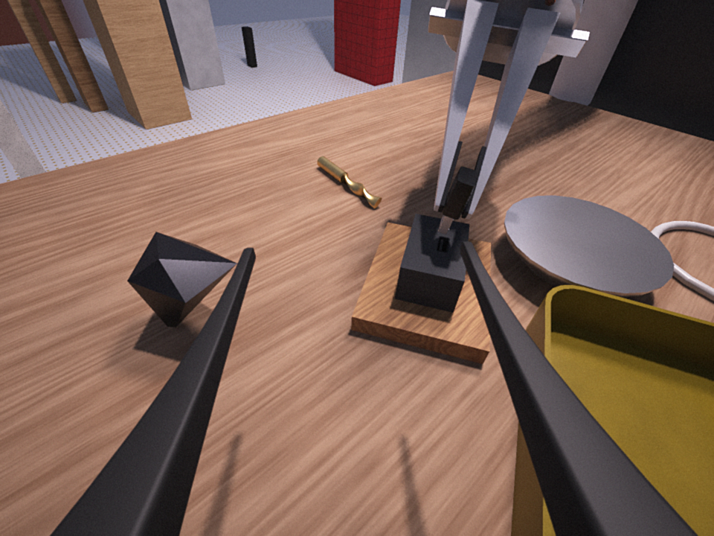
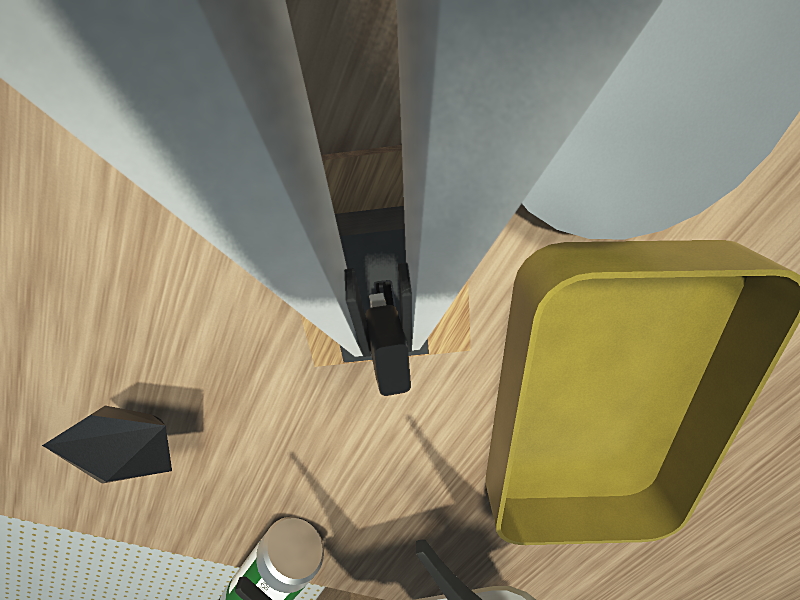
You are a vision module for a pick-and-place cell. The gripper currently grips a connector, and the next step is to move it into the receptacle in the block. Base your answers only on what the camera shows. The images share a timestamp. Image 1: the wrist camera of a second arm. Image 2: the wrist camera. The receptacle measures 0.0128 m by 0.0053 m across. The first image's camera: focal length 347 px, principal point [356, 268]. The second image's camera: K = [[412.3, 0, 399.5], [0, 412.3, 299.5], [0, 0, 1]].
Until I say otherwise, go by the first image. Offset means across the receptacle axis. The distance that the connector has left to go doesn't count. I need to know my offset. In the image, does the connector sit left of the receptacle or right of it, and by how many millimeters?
Left of it, 2.1 mm
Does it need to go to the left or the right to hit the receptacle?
right
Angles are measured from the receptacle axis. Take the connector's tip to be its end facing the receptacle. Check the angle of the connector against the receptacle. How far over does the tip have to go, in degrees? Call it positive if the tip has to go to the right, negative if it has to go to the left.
+9°
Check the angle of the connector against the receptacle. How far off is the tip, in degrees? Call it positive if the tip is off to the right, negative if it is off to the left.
-9°
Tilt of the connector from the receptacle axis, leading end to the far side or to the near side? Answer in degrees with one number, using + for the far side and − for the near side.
0
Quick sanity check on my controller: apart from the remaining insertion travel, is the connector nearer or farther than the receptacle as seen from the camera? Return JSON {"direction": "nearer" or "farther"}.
{"direction": "farther"}
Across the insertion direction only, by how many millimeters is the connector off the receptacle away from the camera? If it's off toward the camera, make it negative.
+1.6 mm
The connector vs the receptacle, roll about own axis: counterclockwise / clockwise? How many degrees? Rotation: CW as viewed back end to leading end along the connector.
2° clockwise
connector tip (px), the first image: [443, 227]
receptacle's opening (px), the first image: [443, 244]
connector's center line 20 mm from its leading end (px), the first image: [457, 196]
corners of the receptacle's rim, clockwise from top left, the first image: [439, 236], [449, 238], [446, 252], [437, 250]
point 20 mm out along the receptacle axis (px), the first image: [451, 214]
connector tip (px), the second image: [378, 309]
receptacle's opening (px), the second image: [385, 298]
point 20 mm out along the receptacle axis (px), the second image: [384, 330]
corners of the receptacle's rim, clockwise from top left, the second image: [375, 283], [390, 281], [394, 313], [380, 314]
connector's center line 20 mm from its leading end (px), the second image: [386, 344]
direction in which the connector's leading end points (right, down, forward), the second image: [-0.17, -0.48, 0.86]
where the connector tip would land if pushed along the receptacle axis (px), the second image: [378, 294]
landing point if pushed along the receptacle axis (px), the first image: [439, 241]
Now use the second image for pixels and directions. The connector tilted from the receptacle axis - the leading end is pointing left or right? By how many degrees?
9° left
